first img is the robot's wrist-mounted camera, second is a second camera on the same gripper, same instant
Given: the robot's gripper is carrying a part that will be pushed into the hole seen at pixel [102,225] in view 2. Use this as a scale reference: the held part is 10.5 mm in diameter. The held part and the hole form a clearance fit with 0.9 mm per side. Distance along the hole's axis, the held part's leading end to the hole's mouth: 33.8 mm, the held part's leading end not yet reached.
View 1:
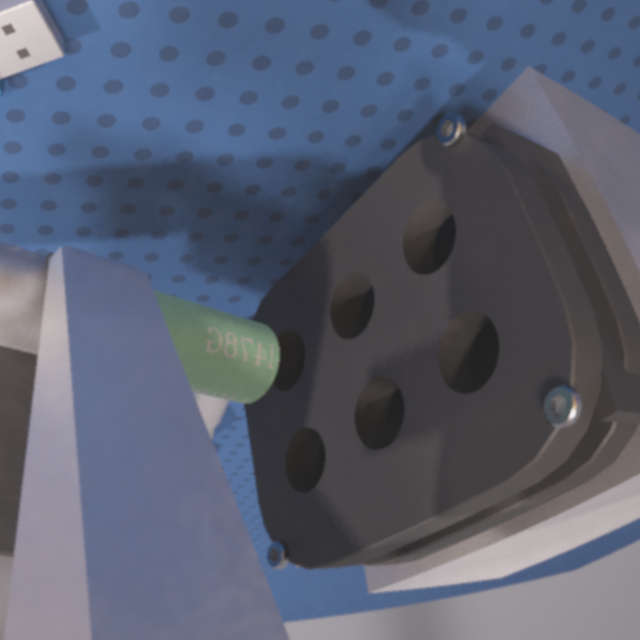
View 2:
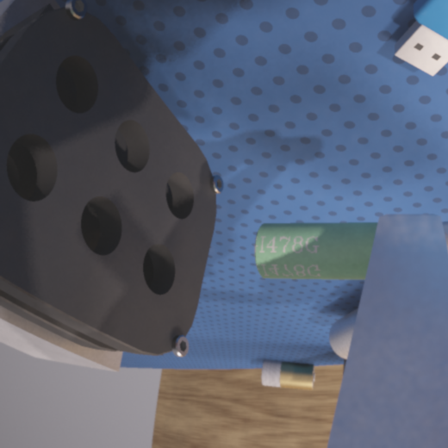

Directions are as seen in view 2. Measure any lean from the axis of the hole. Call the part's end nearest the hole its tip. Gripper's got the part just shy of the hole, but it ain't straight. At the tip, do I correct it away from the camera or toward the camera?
Away
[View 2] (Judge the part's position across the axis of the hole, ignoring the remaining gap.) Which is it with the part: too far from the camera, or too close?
Too far from the camera, 9.8 mm.
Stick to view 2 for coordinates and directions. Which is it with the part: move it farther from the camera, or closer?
Move it closer to the camera, 9.8 mm.
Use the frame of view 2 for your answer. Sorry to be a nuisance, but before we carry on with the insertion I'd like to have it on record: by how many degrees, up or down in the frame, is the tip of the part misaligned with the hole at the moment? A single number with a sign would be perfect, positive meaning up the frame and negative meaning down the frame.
+4.6°
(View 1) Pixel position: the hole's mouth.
(378, 413)
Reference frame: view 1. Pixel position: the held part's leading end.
(252, 363)
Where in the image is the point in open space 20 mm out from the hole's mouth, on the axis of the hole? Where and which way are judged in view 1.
(282, 403)
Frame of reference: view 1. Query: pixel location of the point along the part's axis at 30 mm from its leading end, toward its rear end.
(47, 306)
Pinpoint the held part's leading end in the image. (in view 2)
(263, 250)
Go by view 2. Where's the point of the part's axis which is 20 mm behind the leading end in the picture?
(366, 251)
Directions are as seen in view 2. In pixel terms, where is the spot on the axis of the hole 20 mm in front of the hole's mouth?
(171, 217)
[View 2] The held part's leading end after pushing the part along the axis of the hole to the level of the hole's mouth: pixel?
(136, 258)
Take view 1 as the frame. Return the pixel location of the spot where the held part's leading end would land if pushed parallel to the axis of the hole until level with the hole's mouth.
(431, 387)
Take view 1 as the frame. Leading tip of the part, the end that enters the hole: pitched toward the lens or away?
Away
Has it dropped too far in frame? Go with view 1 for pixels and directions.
No
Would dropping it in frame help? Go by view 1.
Yes
